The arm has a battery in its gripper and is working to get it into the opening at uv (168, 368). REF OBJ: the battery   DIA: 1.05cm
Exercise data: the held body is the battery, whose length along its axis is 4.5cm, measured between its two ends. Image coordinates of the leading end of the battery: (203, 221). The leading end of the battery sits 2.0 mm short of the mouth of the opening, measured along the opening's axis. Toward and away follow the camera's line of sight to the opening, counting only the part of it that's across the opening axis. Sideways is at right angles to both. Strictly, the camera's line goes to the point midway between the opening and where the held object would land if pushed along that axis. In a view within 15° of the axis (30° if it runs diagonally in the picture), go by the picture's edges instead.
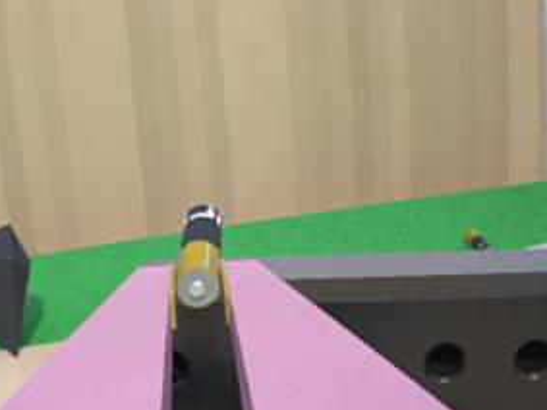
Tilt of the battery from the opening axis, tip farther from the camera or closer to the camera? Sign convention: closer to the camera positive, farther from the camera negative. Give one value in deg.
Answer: +1
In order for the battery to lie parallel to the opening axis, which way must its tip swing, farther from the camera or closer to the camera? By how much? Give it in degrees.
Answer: Farther, 1°
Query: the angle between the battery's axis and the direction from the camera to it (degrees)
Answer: 20°
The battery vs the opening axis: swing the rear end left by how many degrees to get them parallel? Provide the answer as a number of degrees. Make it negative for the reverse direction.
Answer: +8
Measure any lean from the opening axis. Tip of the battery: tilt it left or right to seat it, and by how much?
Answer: Right by 8°
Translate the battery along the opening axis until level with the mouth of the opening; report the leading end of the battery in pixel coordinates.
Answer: (204, 219)
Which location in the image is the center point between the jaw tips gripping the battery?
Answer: (197, 273)
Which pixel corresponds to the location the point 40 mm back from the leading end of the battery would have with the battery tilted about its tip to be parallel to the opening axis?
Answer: (178, 269)
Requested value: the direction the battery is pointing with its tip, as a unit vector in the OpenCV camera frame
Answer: [0.05, -0.41, 0.91]
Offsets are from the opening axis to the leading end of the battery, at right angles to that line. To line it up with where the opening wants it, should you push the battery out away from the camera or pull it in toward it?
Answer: Push out
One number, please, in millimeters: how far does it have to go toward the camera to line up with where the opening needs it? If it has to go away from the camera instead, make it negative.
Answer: -48.6 mm
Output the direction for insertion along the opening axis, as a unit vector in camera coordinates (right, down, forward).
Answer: [0.16, -0.34, 0.92]
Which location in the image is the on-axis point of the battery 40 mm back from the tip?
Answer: (198, 280)
